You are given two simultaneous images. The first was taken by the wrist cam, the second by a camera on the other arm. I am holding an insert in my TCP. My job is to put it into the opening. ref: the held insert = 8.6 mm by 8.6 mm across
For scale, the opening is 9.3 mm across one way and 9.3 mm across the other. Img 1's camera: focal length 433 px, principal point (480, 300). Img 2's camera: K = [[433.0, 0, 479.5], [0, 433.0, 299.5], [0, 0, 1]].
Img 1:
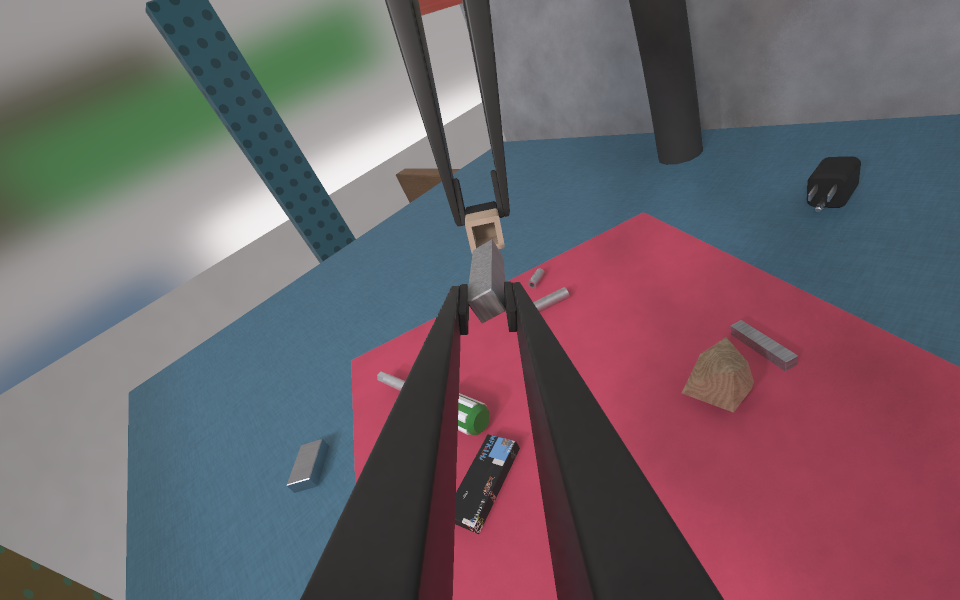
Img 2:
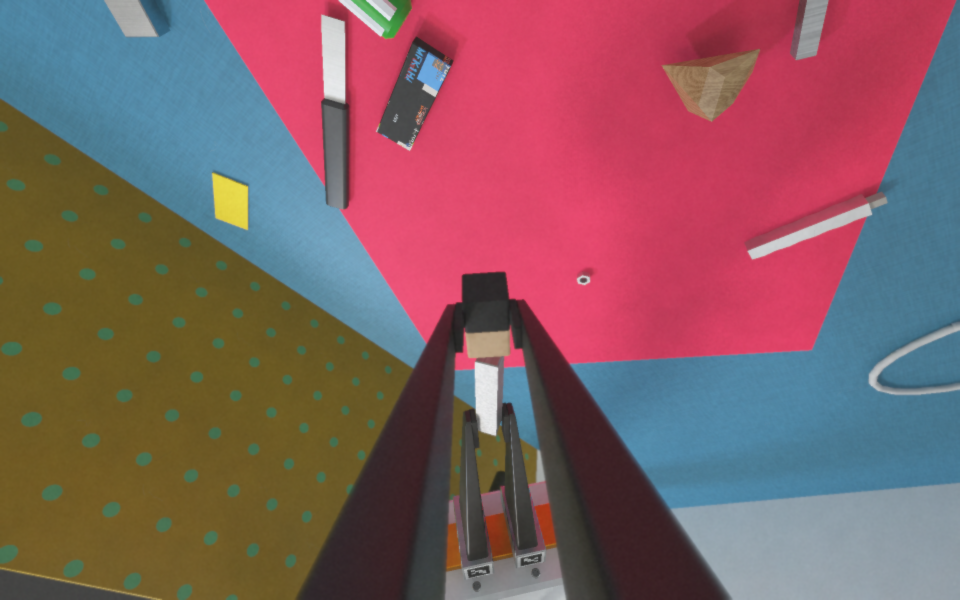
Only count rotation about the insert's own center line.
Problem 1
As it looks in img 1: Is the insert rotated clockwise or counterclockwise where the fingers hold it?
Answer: Counterclockwise
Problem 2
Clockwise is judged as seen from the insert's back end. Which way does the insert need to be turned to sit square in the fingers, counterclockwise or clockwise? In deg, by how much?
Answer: Clockwise, 29.0°
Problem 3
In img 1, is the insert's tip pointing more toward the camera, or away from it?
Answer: Away
